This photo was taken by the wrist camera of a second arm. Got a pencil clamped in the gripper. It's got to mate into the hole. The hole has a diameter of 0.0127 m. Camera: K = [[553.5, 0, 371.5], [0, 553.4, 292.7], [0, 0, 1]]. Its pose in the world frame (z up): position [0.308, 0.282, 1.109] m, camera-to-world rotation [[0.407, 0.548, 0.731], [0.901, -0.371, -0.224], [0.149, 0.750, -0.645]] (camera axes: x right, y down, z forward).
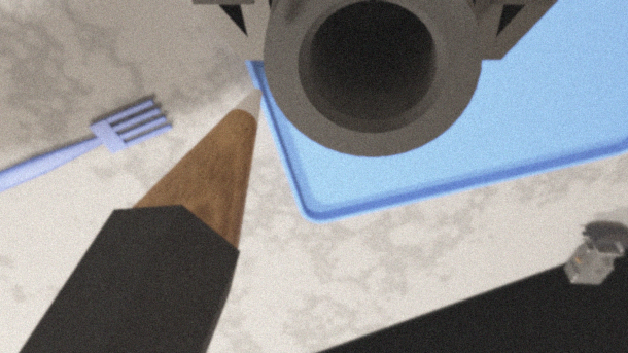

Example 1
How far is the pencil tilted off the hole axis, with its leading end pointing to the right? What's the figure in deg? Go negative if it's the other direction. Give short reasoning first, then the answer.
Leading end at (257, 92)
20 mm back along its center line: (183, 237)
If it were straight, that would be at (224, 256)
The difference has a component of 39.5 px to the left
At about 14.75 px/mm, that's 39.5 / 14.75 = 2.7 mm
Its back end leans asin(2.7 / 20) = 8° that way, so its leading end points to the right
Answer: 8

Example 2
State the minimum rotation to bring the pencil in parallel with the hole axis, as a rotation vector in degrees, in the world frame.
[-4, 7, 1]

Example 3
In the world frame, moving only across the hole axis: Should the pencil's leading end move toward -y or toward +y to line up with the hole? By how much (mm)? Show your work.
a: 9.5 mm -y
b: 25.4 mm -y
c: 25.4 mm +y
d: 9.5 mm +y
Move to the right ≈ 10.7 mm, along [0.55, 0.82, 0.13]
Move away from the viewer ≈ -1.4 mm, along [0.83, -0.54, -0.09]
y: 10.7 × 0.82 + -1.4 × -0.54 = 9.5 mm
Answer: d

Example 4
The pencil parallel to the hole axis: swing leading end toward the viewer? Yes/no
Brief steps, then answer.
Leading end at (257, 92)
20 mm back along its center line: (183, 237)
If it were straight, that would be at (224, 256)
The difference has a component of 12.0 px toward the viewer
At about 9.49 px/mm, that's 12.0 / 9.49 = 1.3 mm
Its back end leans asin(1.3 / 20) = 4° that way, so its leading end points away from the viewer
Answer: yes

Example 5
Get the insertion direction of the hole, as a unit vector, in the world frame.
[0.00, 0.16, -0.99]

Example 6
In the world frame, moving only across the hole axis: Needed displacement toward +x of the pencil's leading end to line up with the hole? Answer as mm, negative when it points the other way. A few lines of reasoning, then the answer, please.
Move to the right ≈ 10.7 mm, along [0.55, 0.82, 0.13]
Move away from the viewer ≈ -1.4 mm, along [0.83, -0.54, -0.09]
x: 10.7 × 0.55 + -1.4 × 0.83 = 4.7 mm
Answer: 4.7

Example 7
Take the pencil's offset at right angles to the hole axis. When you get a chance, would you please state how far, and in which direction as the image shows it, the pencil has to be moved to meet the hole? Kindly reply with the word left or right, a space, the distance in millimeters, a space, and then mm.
right 10.7 mm

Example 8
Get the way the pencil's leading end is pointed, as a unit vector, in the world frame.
[0.13, 0.23, -0.96]

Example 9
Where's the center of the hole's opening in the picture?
(372, 71)

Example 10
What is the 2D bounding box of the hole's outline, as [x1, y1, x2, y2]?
[308, 5, 437, 125]

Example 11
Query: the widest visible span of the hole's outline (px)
130

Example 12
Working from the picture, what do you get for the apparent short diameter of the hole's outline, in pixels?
120

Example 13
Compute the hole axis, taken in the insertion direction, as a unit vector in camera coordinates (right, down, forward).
[-0.01, -0.80, 0.60]

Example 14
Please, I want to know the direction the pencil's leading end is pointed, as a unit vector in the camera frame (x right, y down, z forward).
[0.12, -0.74, 0.66]

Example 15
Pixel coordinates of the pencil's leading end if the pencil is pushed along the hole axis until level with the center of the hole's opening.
(262, 67)
